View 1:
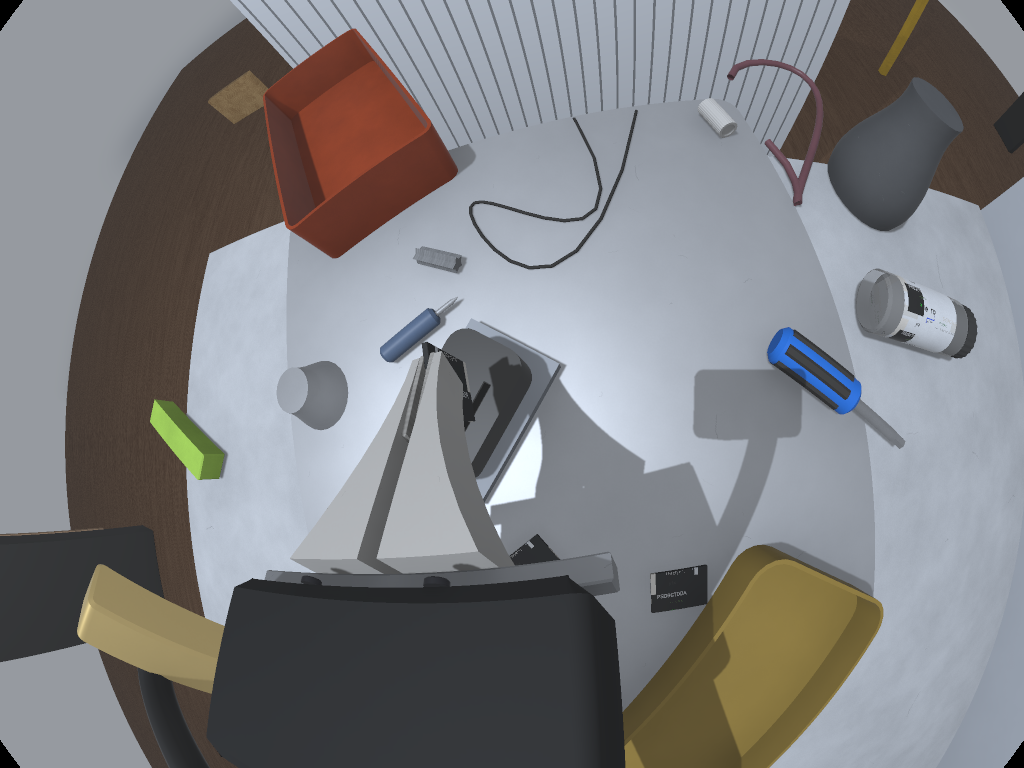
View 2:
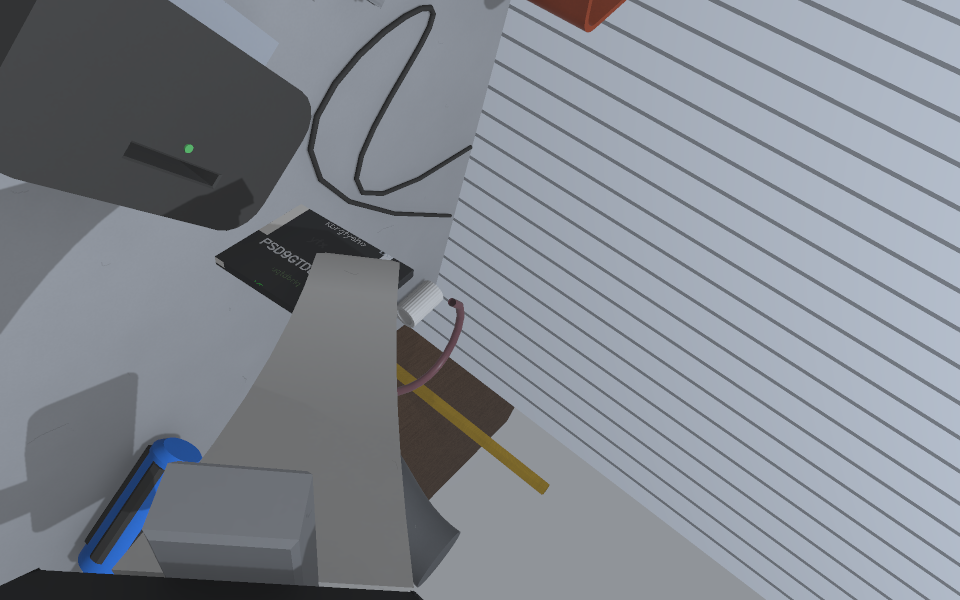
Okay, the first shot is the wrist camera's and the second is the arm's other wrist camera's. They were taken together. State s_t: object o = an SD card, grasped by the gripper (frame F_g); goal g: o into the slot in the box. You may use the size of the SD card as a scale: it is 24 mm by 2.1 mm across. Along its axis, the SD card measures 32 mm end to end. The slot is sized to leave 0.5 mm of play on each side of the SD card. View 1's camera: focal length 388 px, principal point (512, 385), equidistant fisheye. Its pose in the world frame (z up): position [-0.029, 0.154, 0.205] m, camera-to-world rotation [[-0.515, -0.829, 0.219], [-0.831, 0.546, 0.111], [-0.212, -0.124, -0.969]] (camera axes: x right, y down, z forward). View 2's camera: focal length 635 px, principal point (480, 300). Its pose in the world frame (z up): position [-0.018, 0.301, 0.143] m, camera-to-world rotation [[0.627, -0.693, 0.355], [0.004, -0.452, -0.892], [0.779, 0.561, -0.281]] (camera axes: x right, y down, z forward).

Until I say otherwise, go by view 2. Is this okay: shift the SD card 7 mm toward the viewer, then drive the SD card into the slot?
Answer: Not yet. Tilt the SD card's back end 5° toward the bottom of the picture, pivoting on its leading end. Turn it 42° clockwise, as seen from its back end. Then make that move, and guide it straight in.
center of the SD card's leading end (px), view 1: (468, 392)
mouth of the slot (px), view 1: (473, 408)
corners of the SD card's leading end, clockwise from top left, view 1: (460, 364), (465, 363), (475, 421), (470, 422)
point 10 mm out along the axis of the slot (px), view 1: (466, 406)
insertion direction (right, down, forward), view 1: [0.21, 0.12, 0.97]
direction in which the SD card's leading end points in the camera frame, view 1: [0.29, 0.17, 0.94]
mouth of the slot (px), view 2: (176, 167)
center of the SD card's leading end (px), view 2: (260, 232)
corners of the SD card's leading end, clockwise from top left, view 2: (213, 256), (300, 203), (300, 211), (215, 263)
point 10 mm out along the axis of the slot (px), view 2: (207, 191)
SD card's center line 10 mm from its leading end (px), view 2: (295, 253)
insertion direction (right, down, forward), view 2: [-0.78, -0.56, 0.28]
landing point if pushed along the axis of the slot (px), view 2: (194, 180)
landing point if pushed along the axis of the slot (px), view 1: (483, 397)
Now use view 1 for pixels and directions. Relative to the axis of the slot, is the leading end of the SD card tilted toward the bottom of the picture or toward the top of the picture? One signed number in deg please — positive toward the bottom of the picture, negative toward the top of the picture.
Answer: 1
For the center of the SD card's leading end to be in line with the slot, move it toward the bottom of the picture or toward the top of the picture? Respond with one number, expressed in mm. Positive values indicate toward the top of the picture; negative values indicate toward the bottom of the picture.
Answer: -6
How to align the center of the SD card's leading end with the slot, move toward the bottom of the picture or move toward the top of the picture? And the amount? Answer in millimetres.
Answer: down, 6 mm
